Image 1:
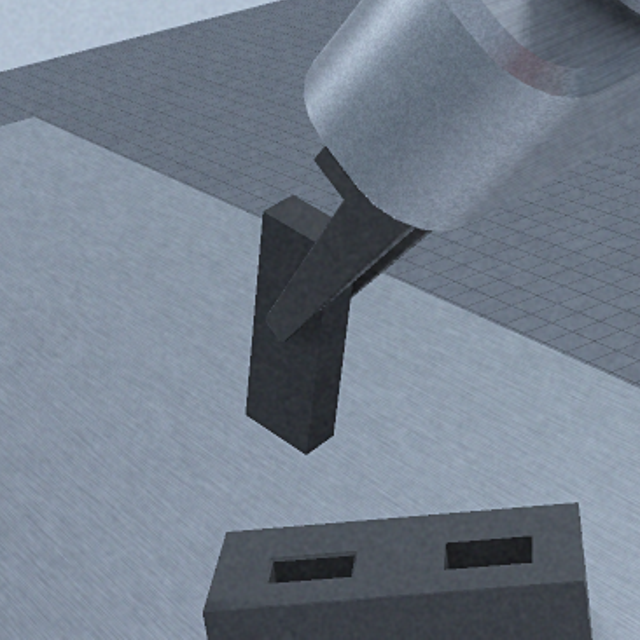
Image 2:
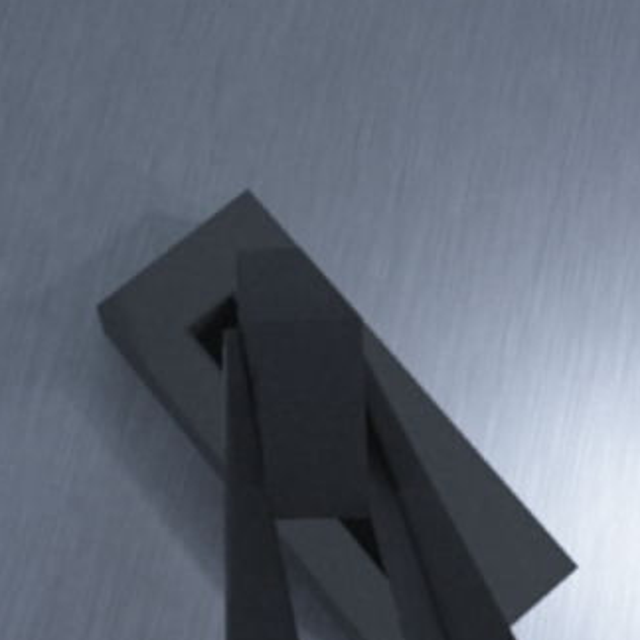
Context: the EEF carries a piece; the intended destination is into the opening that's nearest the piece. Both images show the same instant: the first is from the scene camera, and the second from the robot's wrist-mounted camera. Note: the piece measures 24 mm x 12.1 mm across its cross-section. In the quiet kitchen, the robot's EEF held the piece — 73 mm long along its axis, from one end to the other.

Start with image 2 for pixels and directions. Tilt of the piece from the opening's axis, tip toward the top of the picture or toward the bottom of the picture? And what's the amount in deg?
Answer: Up, 20.7°
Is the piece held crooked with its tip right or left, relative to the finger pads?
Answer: Right
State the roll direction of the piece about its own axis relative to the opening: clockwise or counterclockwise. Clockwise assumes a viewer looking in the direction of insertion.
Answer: Clockwise
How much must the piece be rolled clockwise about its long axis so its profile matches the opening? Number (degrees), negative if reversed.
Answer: -35.9
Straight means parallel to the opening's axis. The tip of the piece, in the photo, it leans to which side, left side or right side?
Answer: right
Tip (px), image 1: (289, 425)
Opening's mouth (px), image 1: (311, 567)
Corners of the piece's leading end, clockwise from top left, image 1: (245, 414), (273, 396), (333, 435), (306, 455)
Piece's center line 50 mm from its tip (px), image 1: (303, 290)
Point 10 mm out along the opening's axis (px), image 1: (306, 538)
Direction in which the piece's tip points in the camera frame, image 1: [-0.11, 0.81, 0.57]
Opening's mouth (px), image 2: (244, 352)
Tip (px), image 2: (270, 311)
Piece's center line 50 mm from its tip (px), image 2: (294, 373)
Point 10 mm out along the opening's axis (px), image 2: (247, 345)
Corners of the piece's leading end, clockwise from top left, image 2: (235, 250), (300, 247), (305, 372), (241, 375)
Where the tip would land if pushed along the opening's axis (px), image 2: (248, 349)
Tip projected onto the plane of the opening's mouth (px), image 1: (312, 564)
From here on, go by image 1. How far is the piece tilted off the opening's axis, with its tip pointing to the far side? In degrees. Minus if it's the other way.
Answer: +17.6
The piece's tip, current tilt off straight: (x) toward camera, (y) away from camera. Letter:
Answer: y
